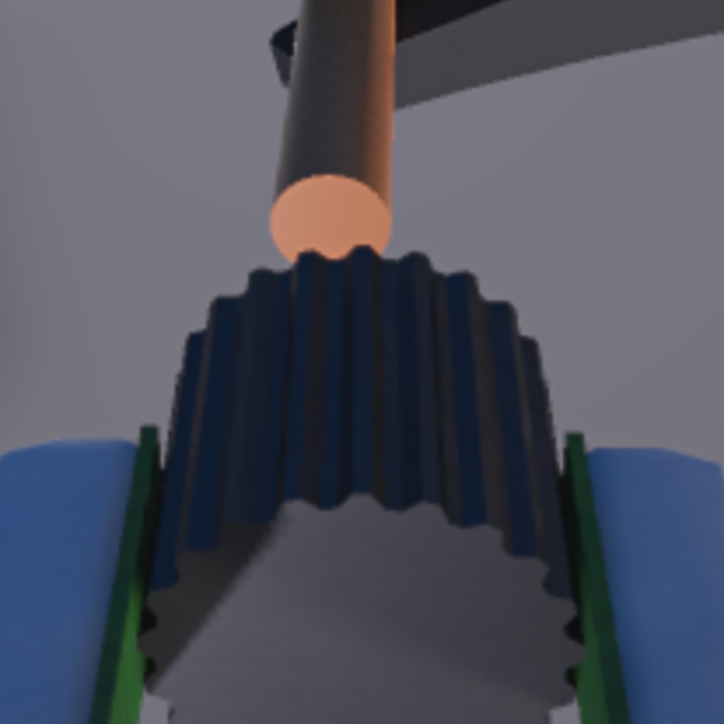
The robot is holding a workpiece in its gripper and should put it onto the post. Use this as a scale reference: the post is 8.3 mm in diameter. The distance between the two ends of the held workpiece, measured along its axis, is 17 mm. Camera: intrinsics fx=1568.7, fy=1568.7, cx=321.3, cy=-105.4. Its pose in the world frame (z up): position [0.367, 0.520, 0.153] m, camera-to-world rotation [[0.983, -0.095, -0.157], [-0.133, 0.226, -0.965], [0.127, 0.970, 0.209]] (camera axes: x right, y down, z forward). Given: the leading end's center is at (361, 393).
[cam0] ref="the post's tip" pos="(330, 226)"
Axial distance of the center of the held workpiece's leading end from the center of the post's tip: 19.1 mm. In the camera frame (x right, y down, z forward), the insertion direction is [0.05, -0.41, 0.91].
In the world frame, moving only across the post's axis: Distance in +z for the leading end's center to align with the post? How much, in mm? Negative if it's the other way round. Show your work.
Move right ≈ -2.6 mm, along [0.98, -0.09, 0.18]
Move away from the camera ≈ 2.6 mm, along [-0.19, -0.19, 0.96]
z: -2.6 × 0.18 + 2.6 × 0.96 = 2.0 mm
Final answer: +2.0

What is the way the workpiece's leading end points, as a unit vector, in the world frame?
[-0.07, -0.97, -0.23]

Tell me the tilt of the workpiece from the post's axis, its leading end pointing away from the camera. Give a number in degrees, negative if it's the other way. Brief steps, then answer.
Leading end at (361, 393)
10 mm back along its center line: (360, 533)
If it were straight, that would be at (355, 529)
The difference has a component of 3.3 px away from the camera
At about 14.49 px/mm, that's 3.3 / 14.49 = 0.2 mm
Its tail end leans asin(0.2 / 10) = 1° that way, so its leading end points towards the camera
Final answer: -1

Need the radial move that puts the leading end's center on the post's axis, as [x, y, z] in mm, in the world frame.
[-3.0, -0.3, 2.0]

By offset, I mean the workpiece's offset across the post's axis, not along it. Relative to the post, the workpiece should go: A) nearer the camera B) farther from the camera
B

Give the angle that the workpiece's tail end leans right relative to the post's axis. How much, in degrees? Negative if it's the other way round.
+1

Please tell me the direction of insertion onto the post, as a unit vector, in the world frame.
[-0.05, -0.98, -0.20]
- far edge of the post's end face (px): (327, 274)
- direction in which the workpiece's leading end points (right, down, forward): [0.03, -0.43, 0.90]
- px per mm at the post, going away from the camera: 12.0
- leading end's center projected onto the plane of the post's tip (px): (369, 197)
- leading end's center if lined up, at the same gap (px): (314, 425)
